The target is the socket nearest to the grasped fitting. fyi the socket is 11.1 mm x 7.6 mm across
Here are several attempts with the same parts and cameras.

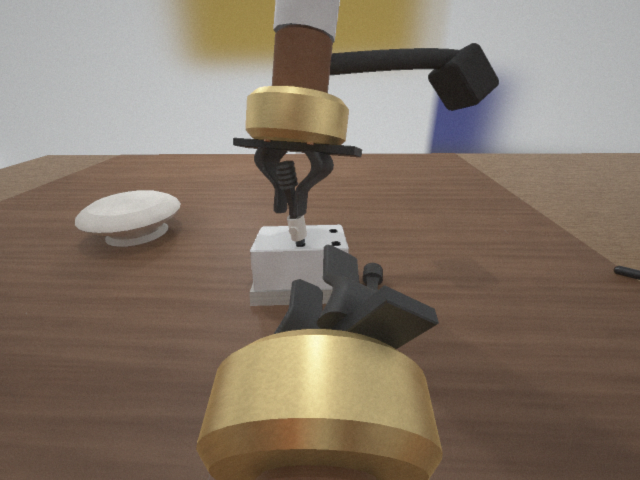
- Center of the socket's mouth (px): (300, 244)
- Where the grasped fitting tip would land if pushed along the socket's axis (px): (300, 244)

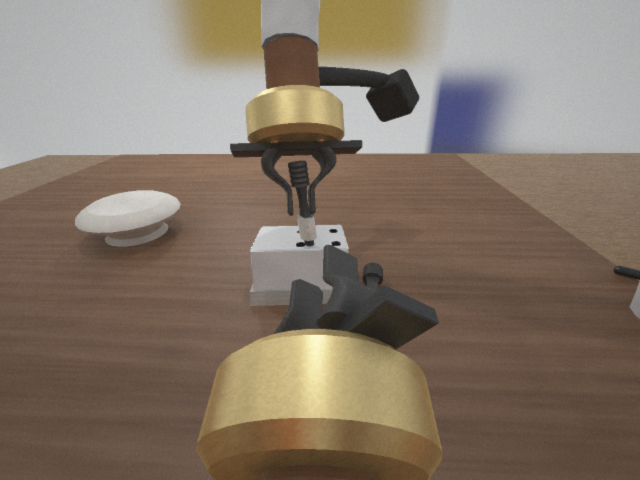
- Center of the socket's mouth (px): (300, 244)
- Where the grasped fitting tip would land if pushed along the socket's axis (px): (309, 245)

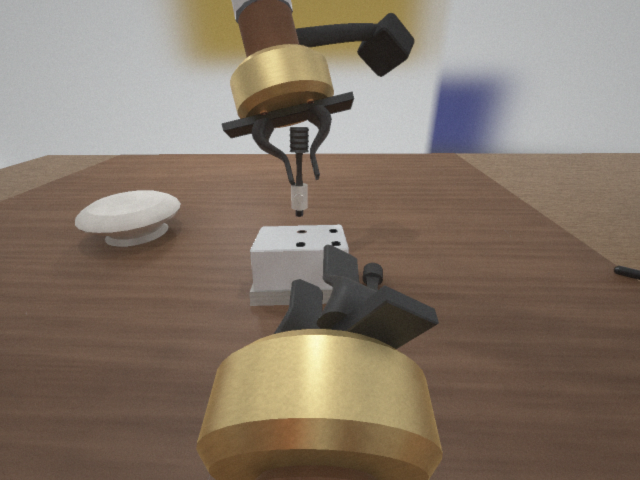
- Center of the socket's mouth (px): (300, 244)
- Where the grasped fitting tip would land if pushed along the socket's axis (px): (300, 243)

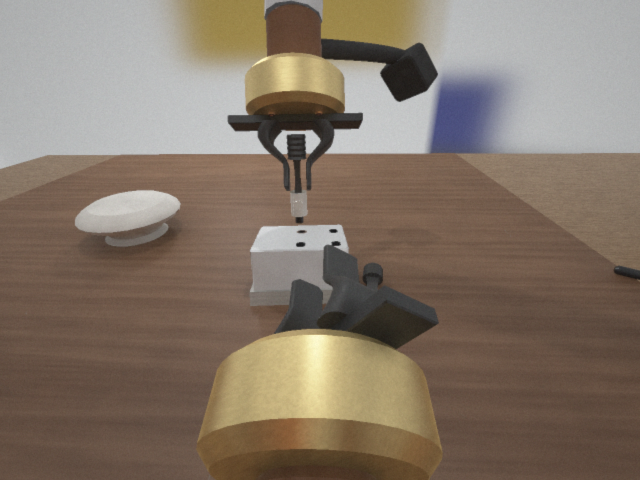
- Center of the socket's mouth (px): (300, 244)
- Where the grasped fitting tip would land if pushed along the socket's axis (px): (300, 244)

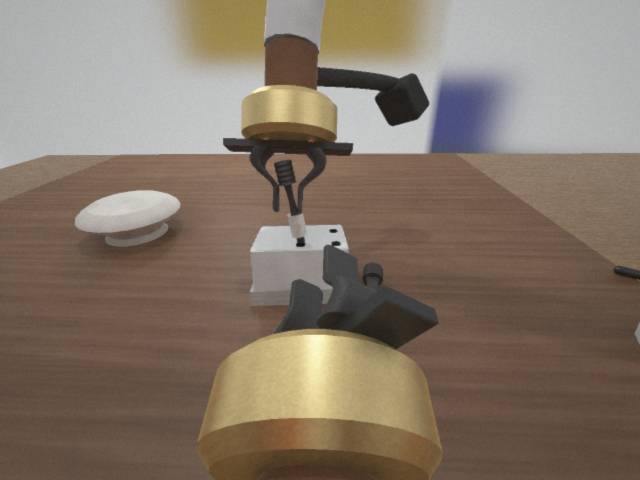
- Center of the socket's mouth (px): (300, 244)
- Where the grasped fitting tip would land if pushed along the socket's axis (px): (301, 243)

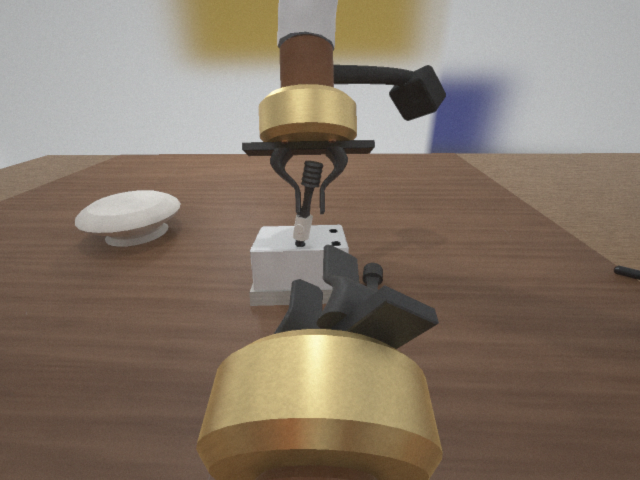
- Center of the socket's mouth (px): (300, 244)
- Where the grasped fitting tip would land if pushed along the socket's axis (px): (299, 245)

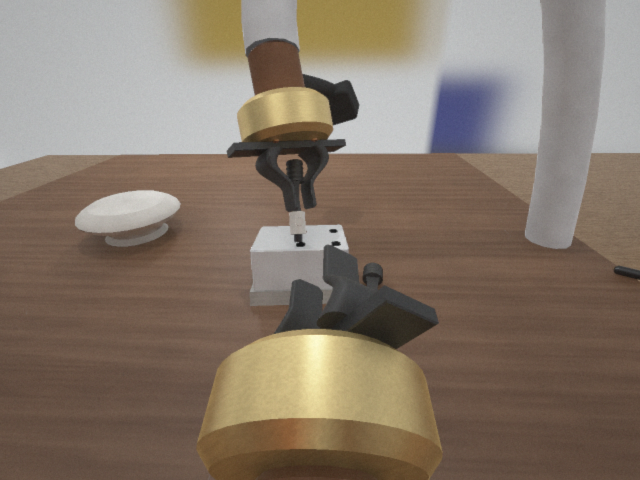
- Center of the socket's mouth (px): (300, 244)
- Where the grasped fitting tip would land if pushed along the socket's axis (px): (298, 244)
